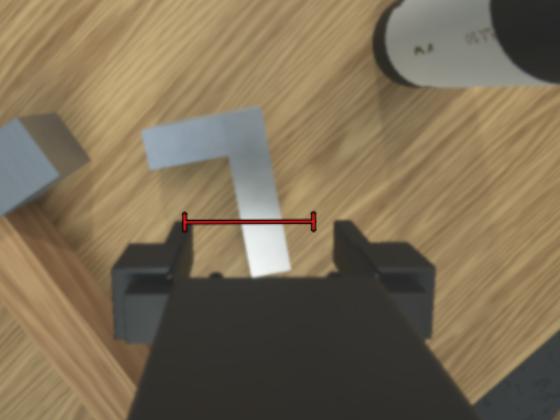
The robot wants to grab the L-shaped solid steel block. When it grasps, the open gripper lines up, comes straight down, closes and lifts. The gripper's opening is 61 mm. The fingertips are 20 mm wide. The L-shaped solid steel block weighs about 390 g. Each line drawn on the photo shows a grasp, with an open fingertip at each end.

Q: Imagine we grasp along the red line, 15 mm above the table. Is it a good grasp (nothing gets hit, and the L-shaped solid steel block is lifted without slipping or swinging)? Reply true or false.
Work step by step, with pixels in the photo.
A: Open fingertips: [184, 222] and [313, 221]
Way in: clear.
The fingers overlap it by 12 mm from their tips.
Width at the pads: 18 mm
Once gripped, the pads press on it head-on.
Weight: about 390 g
Center of mass: [234, 170], 28 mm horizontally from the middle of where it's gripped
The pads can hold that.
Answer: true
